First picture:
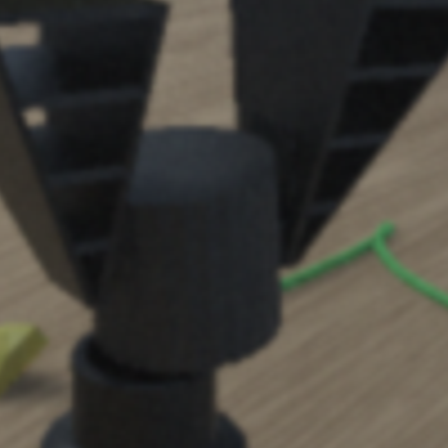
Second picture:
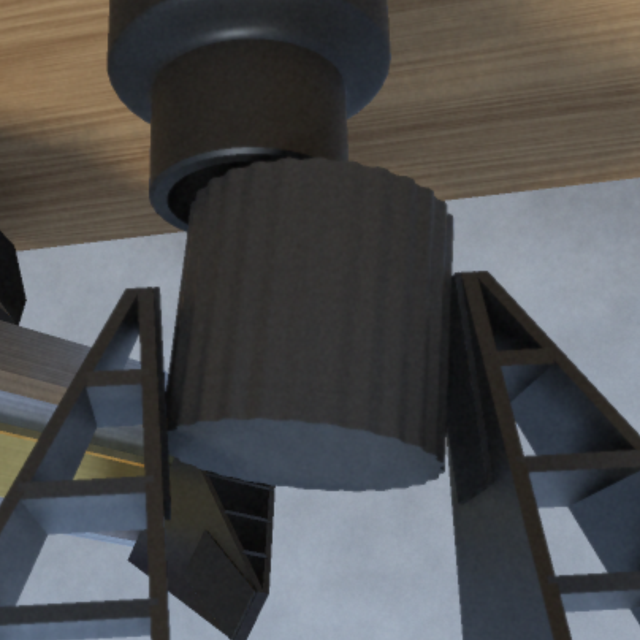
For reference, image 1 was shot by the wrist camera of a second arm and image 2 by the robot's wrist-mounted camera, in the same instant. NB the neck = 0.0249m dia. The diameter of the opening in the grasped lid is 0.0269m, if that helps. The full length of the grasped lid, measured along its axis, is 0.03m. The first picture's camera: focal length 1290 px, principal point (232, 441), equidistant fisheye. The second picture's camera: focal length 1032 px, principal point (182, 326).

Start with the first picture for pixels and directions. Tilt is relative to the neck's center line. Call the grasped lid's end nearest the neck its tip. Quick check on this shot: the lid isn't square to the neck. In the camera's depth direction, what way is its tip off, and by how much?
Away from the camera, 3°
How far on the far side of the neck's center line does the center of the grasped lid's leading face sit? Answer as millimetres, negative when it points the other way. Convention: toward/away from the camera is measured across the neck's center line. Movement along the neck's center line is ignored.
5
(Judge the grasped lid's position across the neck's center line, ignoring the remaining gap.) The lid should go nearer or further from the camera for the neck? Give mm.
Nearer, 5 mm.
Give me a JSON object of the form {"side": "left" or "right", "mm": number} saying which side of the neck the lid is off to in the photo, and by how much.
{"side": "right", "mm": 7}
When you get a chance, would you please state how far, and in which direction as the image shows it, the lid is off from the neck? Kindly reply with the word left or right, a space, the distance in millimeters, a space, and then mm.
right 7 mm
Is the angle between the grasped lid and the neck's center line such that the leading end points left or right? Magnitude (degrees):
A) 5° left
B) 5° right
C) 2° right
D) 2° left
B
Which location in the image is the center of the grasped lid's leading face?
(188, 323)
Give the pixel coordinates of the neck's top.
(144, 350)
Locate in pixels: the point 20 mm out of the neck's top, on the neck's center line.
(145, 240)
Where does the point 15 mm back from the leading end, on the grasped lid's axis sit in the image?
(181, 244)
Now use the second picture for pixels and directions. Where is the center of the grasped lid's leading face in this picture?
(319, 223)
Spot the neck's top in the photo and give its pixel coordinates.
(248, 201)
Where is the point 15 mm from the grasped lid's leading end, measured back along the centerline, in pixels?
(310, 337)
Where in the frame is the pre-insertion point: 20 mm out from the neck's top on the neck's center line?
(250, 354)
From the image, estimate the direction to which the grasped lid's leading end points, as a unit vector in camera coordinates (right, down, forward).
[0.12, -0.93, 0.34]
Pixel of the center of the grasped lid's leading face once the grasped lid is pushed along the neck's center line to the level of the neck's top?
(319, 203)
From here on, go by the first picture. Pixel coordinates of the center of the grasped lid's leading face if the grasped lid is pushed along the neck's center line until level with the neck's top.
(187, 338)
